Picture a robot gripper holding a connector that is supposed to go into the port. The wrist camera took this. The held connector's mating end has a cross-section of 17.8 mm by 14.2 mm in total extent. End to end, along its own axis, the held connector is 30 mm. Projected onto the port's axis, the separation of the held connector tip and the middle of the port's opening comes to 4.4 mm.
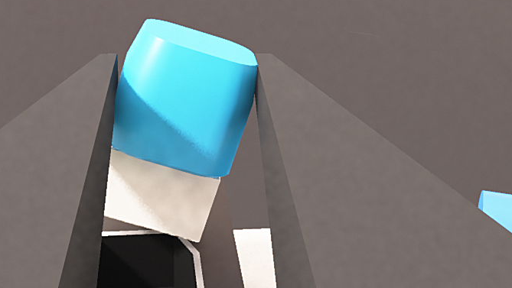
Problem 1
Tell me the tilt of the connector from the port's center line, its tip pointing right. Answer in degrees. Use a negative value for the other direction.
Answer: -18
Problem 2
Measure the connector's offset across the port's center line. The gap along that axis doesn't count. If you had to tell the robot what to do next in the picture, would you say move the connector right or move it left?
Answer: I'd say move it left.
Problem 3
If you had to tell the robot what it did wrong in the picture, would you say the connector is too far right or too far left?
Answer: I'd say it's too far right.
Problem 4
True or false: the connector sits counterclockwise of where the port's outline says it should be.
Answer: False.
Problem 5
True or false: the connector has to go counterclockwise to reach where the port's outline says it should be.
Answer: True.
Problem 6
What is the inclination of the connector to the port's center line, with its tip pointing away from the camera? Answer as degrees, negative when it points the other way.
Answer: -12
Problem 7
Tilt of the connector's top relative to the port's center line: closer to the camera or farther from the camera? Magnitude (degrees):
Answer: farther, 12 degrees
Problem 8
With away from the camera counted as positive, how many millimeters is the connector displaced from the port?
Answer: 8 mm
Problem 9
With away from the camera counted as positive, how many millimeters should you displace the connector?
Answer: -8 mm
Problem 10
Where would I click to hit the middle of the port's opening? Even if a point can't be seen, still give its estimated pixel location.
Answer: (136,262)
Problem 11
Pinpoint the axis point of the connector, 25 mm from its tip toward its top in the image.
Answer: (191,70)
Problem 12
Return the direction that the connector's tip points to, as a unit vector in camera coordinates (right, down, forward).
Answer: [-0.30, 0.93, 0.20]
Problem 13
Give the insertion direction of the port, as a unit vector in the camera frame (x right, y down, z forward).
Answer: [0.00, 0.90, 0.43]
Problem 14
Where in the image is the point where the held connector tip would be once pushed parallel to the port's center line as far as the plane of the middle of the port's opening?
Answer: (145,232)
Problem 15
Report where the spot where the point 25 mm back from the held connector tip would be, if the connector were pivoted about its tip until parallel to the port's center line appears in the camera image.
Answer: (142,74)
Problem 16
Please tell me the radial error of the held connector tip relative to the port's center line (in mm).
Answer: 8 mm
